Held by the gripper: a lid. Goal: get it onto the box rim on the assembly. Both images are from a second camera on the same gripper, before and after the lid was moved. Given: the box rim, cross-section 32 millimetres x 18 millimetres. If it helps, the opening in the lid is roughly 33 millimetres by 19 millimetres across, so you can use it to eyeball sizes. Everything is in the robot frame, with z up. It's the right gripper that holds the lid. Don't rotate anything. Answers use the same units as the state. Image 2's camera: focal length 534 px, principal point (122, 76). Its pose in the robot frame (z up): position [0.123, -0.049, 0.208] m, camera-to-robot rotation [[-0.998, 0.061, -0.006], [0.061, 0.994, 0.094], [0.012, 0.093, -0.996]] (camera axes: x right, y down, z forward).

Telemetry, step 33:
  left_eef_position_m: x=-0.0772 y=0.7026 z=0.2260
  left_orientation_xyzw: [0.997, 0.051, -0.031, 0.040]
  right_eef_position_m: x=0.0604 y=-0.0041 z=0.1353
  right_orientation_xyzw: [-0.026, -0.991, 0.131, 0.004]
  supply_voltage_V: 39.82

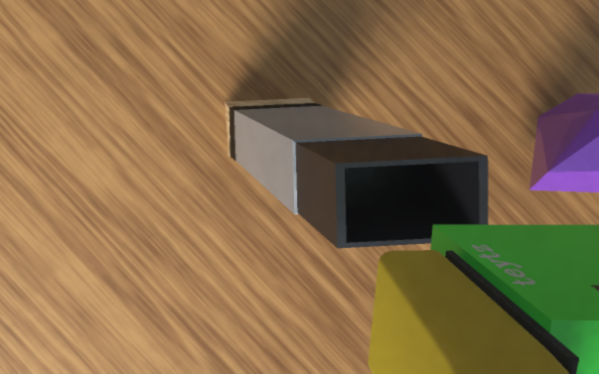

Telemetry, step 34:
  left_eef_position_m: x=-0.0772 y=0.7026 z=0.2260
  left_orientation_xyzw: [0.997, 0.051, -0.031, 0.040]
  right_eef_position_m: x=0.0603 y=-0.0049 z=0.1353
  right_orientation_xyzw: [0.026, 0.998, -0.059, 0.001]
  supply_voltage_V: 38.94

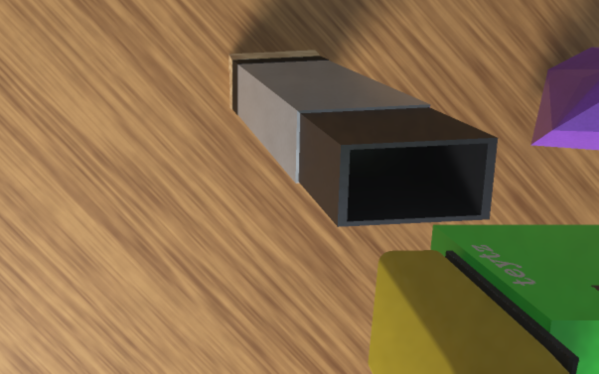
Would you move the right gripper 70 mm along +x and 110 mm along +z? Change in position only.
x=0.0700 y=0.0000 z=0.1100
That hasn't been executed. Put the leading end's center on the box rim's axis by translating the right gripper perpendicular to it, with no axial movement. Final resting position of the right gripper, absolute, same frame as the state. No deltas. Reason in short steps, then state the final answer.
Now at x=0.0603 y=-0.0049 z=0.1353
Move by x=0.0032 y=-0.0052 z=0.0006
x: 0.0603 + 0.0032 = 0.0635
y: -0.0049 - 0.0052 = -0.0101
z: 0.1353 + 0.0006 = 0.1359
=> x=0.0635 y=-0.0101 z=0.1359
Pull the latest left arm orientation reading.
[0.997, 0.051, -0.031, 0.040]
